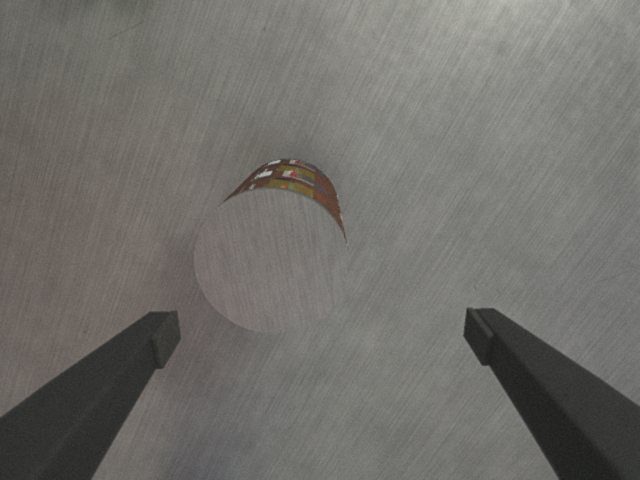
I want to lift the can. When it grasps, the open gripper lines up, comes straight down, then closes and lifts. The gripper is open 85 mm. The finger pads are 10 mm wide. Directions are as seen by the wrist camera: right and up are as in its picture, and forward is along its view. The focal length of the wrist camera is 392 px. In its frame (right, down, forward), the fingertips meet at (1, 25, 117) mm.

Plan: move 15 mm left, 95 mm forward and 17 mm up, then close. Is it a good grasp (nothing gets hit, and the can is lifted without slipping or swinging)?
No
